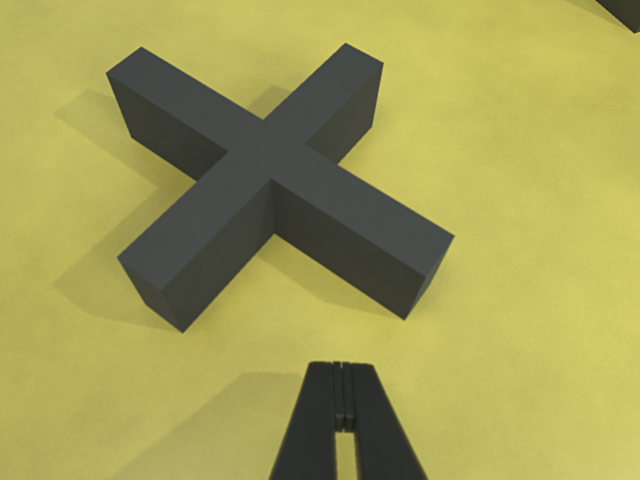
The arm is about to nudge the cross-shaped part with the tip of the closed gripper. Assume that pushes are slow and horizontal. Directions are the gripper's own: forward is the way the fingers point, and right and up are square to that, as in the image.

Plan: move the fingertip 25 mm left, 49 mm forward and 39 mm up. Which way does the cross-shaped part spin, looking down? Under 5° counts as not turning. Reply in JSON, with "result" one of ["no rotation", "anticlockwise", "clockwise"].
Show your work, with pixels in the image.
The push goes from (340, 368) to (266, 173).
In the image, it goes mostly up.
The center of mass is at (268, 179). Projected to the push's height, it's at (268, 171).
The push's line passes through the center of mass.
Pushing up, through the center of mass, slides it with almost no turn.
Answer: {"result": "no rotation"}
